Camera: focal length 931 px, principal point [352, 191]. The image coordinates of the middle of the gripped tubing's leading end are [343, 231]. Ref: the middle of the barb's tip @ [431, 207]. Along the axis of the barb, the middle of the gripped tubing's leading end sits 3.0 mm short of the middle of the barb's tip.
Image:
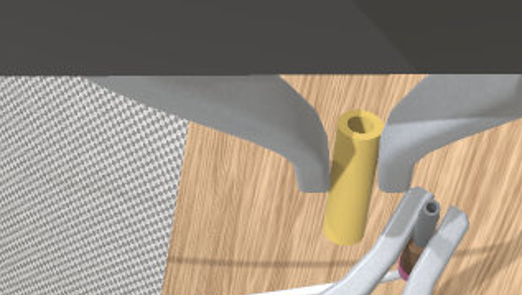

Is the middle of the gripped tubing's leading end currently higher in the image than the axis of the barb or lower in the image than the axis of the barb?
Lower
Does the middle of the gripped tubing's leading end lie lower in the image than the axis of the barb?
Yes
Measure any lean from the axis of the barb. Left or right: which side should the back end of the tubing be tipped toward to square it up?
Left
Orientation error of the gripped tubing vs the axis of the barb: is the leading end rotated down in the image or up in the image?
Down
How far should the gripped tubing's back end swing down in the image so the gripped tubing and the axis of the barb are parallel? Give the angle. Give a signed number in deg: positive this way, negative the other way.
+31
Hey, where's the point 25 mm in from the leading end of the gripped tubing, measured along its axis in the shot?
[358, 138]
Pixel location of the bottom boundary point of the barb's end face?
[431, 215]
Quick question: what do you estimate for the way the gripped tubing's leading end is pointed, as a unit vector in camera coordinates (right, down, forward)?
[-0.12, 0.72, 0.68]
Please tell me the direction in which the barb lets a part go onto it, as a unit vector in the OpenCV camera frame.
[0.00, 0.27, 0.96]
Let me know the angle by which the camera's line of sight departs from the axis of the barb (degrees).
15°
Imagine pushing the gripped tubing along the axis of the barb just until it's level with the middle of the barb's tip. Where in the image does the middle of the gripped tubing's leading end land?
[343, 234]
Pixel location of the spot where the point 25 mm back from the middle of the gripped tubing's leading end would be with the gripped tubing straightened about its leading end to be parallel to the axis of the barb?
[342, 199]
